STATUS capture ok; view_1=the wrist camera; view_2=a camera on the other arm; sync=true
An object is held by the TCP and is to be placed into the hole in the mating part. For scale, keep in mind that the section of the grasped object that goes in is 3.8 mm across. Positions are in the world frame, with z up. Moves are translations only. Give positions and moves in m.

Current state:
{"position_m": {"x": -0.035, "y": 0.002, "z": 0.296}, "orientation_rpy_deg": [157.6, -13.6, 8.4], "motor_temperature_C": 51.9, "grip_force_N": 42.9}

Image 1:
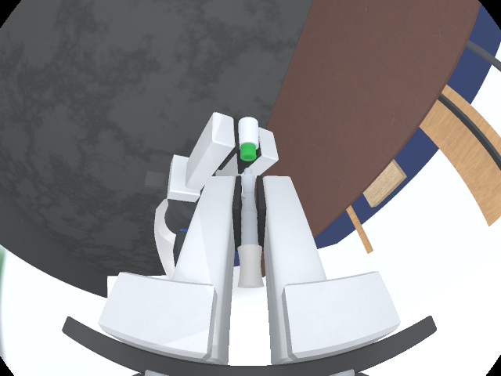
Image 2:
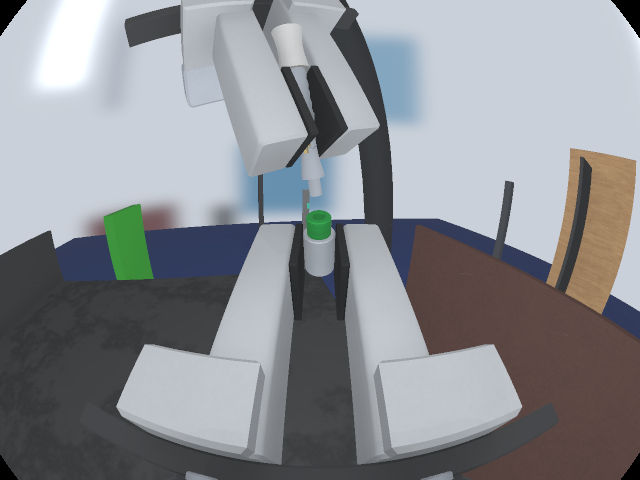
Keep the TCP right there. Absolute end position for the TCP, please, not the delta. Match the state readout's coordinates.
{"x": -0.035, "y": 0.002, "z": 0.296}
